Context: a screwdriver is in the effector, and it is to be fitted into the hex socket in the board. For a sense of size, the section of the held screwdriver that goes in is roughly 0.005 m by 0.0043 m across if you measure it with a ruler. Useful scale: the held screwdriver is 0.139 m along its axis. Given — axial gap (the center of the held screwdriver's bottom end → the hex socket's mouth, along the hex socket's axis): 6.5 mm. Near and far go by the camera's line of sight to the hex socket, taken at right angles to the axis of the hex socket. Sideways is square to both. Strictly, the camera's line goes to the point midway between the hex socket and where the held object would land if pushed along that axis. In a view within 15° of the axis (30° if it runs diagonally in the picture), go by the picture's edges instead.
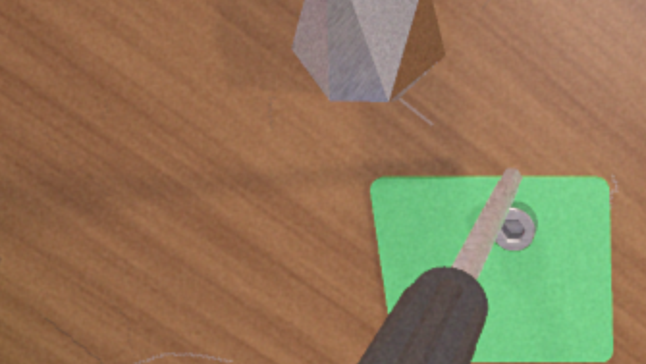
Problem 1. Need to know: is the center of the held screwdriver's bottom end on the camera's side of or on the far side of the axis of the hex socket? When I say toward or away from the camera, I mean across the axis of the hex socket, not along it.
camera's side
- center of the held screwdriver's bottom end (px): (512, 177)
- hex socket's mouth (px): (512, 230)
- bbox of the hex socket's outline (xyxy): [501, 221, 523, 240]
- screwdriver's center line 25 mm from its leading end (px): (497, 207)
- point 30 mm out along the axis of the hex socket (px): (495, 271)
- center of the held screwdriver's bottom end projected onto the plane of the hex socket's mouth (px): (515, 170)
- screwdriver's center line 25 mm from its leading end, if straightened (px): (497, 207)
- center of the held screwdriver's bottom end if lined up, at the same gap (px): (509, 238)
